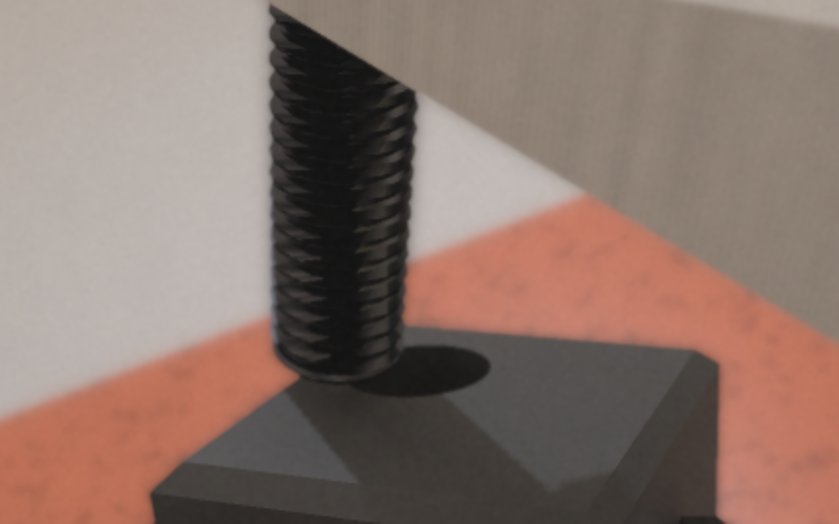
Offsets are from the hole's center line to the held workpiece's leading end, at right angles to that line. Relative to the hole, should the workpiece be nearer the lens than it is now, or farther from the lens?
Nearer

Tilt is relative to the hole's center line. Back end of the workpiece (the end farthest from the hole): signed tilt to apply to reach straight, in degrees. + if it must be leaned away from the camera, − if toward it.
16°

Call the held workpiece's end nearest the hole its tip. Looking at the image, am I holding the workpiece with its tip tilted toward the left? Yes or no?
Yes

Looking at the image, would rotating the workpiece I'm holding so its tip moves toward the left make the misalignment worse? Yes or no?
Yes

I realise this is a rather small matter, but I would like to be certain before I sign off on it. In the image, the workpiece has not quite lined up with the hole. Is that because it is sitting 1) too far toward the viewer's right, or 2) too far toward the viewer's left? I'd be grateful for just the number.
2

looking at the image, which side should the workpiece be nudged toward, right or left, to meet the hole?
right
